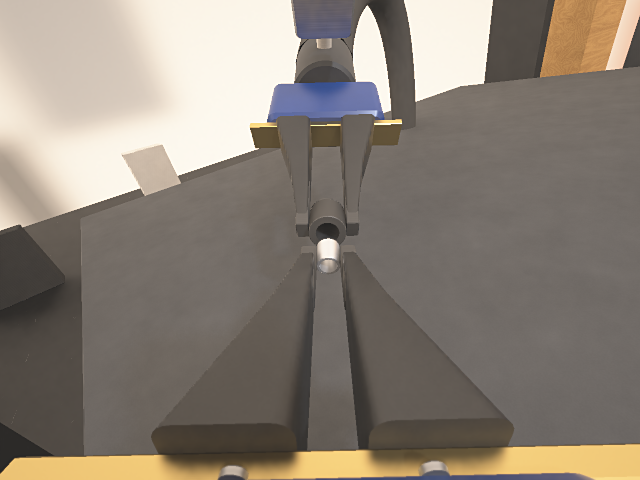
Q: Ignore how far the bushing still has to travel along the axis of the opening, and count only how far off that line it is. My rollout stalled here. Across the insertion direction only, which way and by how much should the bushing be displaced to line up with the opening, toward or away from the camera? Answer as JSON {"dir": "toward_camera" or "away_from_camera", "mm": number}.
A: {"dir": "toward_camera", "mm": 2}
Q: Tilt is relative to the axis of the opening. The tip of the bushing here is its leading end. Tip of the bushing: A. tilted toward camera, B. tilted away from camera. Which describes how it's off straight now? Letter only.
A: A
